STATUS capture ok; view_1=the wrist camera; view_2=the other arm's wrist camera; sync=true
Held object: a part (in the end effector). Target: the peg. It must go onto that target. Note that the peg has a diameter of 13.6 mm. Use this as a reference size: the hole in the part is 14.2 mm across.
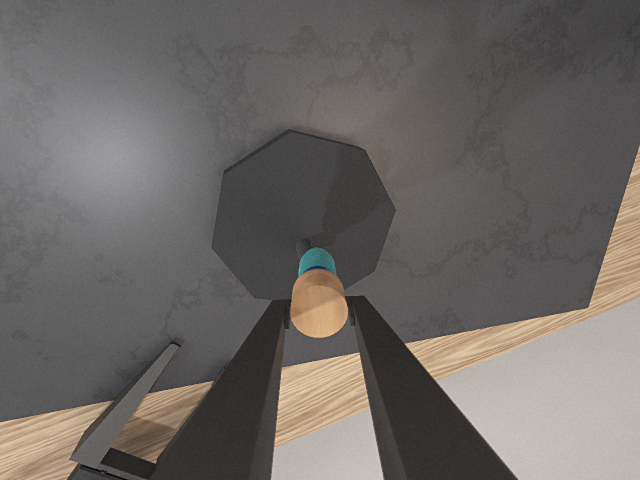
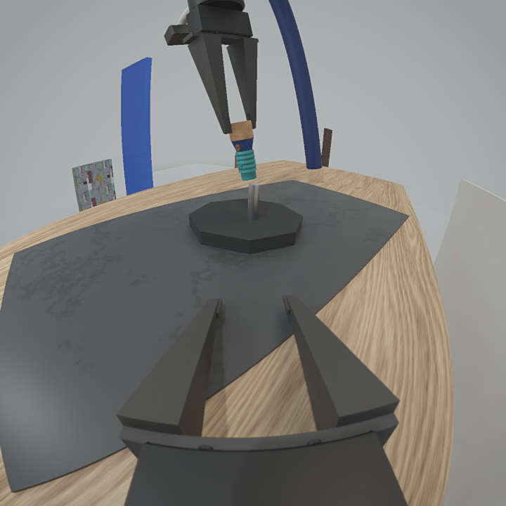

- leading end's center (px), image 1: [316, 260]
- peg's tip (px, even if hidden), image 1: [313, 272]
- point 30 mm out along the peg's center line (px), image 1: [321, 295]
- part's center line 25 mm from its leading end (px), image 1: [317, 274]
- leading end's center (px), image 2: [249, 178]
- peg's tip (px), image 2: [254, 184]
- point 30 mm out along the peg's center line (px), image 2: [255, 160]
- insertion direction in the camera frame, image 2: [-0.05, 0.87, 0.49]
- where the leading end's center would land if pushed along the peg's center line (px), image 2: [249, 182]
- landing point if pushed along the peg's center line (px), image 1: [315, 257]
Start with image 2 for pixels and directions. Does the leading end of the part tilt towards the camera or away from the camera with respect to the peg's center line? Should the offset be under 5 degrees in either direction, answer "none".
none
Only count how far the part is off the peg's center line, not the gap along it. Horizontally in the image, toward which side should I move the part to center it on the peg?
The right.
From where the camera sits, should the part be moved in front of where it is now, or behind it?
in front
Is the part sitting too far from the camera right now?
Yes
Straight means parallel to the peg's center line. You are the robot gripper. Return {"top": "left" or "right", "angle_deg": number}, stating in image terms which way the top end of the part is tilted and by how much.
{"top": "left", "angle_deg": 12}
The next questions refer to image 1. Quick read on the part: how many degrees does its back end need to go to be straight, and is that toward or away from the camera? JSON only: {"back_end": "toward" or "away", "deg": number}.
{"back_end": "away", "deg": 10}
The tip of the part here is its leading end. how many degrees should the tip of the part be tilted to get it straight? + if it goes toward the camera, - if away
+10°
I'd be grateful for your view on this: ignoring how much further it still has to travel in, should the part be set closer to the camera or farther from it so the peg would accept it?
farther
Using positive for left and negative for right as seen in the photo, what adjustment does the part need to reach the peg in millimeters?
+5.4 mm
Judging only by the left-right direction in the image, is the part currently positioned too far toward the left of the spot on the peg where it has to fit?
No
